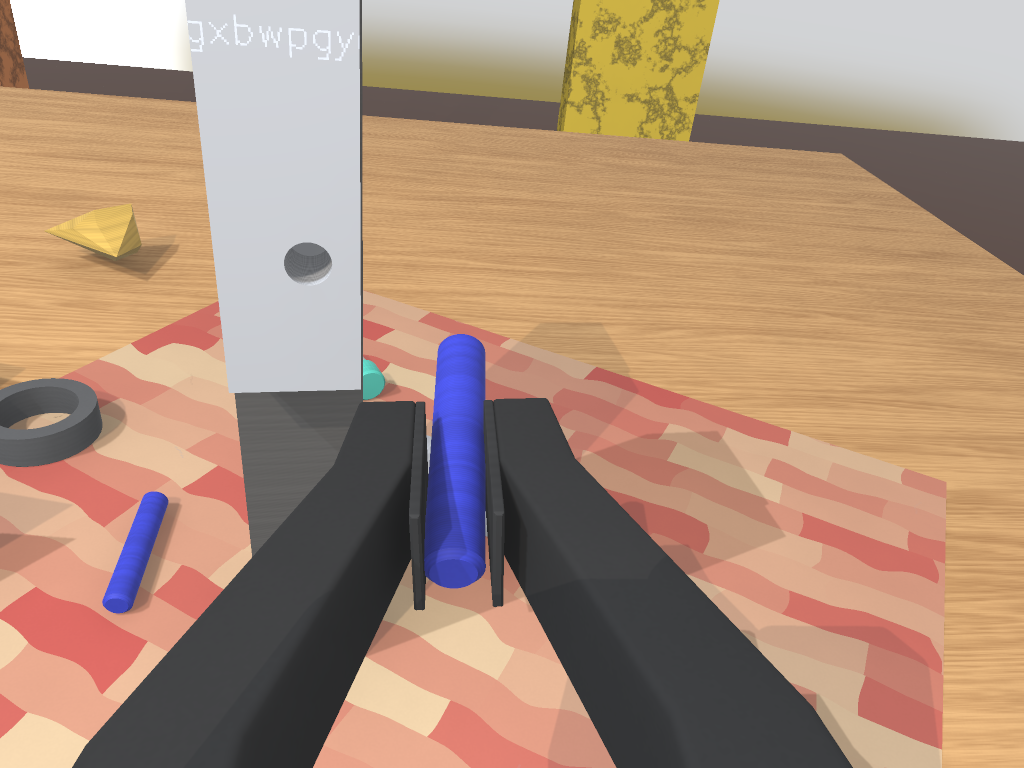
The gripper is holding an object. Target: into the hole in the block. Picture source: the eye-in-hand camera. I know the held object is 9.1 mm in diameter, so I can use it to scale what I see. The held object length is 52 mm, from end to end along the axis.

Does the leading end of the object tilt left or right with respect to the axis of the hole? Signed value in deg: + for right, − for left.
10.2
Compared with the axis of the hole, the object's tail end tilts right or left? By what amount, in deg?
Left, 10.2°
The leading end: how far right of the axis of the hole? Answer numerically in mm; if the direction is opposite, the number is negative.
27.1
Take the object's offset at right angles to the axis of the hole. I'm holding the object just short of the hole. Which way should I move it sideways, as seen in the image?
Left.
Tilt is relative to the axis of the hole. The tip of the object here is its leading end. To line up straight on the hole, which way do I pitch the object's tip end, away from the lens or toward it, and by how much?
Away from the lens, 6.9°
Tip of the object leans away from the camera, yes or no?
No
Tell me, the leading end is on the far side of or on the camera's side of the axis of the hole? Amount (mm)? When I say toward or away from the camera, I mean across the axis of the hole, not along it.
Far side, 12.0 mm
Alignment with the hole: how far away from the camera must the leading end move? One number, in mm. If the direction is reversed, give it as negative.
-12.0
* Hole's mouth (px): [308, 264]
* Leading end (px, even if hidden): [461, 349]
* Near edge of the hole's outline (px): [304, 242]
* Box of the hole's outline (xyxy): [284, 242, 332, 285]
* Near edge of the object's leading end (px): [460, 335]
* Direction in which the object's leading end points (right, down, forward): [-0.03, -0.65, 0.76]
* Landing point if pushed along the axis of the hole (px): [447, 300]
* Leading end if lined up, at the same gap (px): [306, 312]
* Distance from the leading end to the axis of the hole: 29.6 mm
